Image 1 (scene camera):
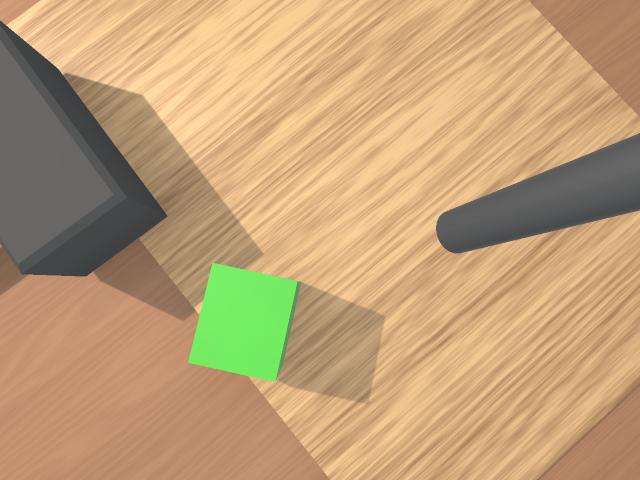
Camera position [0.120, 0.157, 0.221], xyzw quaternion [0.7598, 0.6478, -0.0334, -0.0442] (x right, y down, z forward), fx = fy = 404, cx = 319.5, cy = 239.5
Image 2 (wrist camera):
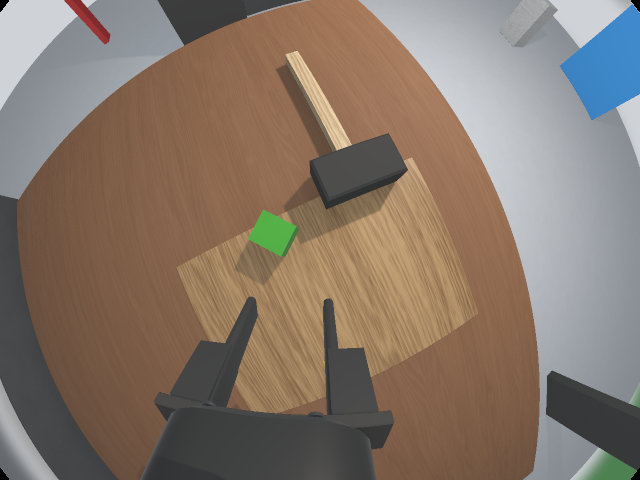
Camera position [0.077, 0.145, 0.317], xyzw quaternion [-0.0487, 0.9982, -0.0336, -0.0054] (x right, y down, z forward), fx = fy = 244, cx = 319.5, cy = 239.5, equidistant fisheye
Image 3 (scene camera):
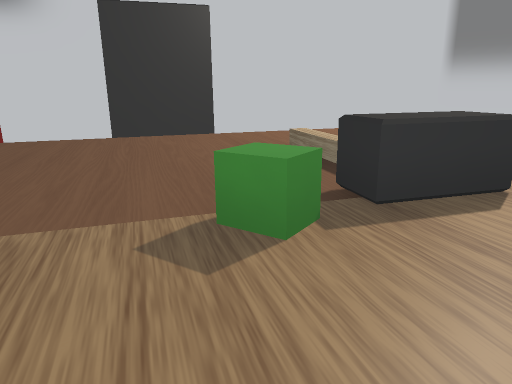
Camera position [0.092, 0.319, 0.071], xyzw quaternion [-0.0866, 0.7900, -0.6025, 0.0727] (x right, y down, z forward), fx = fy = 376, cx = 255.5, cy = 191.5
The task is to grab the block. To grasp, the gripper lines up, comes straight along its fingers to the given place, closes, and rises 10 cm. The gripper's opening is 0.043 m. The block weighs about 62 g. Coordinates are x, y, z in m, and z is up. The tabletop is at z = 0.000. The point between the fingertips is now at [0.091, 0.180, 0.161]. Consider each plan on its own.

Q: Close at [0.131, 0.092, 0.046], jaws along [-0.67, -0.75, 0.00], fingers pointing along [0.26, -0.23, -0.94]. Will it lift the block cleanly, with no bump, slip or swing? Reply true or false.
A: false

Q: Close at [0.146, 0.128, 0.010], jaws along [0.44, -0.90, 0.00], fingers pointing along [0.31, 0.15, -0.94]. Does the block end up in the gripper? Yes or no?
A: No
